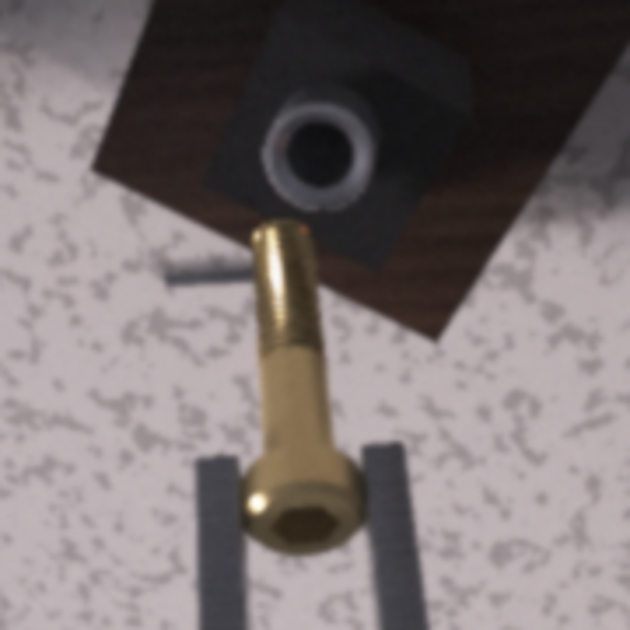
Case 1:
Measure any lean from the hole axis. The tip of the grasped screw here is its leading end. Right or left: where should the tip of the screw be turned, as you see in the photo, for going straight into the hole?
right
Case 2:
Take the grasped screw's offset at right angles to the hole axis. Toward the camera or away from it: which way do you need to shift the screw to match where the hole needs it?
Toward
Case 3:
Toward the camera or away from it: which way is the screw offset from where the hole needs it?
Away
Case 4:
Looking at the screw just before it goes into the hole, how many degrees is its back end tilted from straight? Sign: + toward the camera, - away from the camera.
-12°
